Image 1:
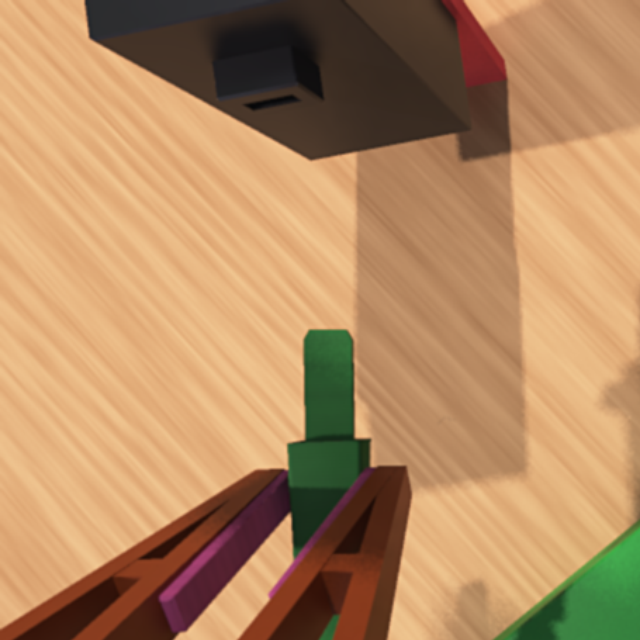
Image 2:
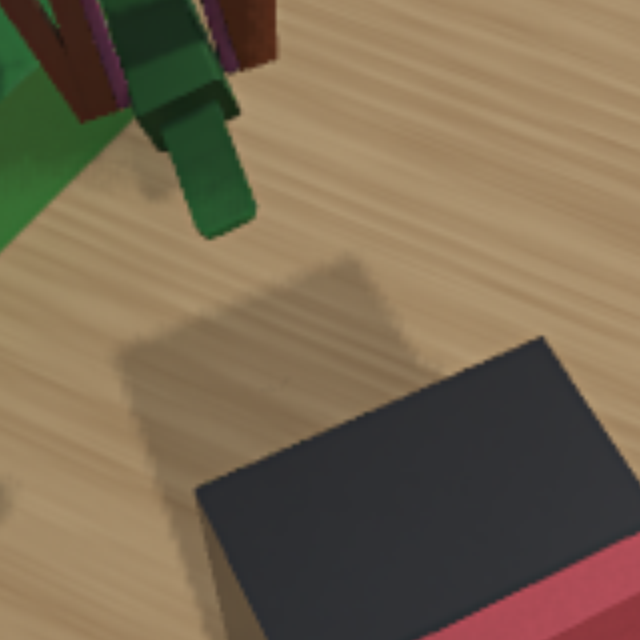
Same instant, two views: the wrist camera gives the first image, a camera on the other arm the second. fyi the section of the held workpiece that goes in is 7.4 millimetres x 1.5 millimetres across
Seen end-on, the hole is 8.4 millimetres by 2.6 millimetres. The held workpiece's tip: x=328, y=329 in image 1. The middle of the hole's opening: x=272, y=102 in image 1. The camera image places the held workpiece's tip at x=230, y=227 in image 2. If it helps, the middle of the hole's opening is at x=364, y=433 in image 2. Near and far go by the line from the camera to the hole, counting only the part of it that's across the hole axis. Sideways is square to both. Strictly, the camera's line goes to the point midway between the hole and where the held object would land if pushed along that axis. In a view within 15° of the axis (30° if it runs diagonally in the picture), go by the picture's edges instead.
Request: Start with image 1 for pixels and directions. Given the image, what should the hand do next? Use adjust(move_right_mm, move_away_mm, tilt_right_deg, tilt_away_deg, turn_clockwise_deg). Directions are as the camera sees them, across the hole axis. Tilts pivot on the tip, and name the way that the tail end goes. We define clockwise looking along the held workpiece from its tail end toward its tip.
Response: adjust(-3.6, -5.3, 6, -4, -17)
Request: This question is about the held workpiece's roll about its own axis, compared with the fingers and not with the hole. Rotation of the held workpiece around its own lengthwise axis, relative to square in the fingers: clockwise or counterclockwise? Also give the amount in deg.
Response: 12° clockwise
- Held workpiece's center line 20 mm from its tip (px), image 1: x=330, y=450
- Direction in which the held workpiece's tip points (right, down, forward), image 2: [0.37, 0.71, -0.60]
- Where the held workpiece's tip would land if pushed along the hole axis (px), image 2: x=364, y=467
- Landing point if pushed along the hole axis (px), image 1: x=299, y=118
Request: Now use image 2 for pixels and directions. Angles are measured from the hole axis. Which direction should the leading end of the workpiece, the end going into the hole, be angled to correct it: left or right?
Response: right
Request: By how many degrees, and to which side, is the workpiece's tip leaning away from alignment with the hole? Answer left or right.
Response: 7 degrees, left
